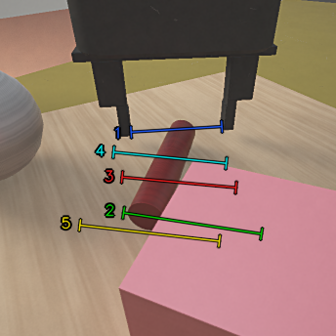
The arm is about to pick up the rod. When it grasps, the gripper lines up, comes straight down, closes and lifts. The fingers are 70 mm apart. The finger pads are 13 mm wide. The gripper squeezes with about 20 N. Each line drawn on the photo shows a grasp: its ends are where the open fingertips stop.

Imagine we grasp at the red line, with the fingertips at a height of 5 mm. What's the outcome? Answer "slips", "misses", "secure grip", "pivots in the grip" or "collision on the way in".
secure grip
